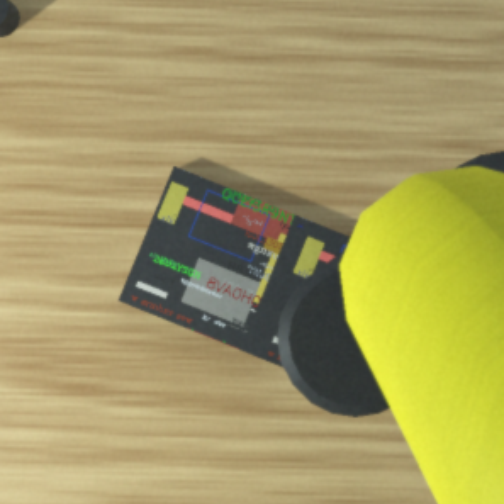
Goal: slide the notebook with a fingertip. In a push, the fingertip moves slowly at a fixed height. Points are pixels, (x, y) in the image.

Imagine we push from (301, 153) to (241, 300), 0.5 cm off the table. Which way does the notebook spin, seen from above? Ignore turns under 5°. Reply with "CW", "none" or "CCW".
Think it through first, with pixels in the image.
In the image, it goes mostly down.
The center of mass is at (251, 275).
The push's line passes through the center of mass.
Pushing down, through the center of mass, slides it with almost no turn.
Answer: none
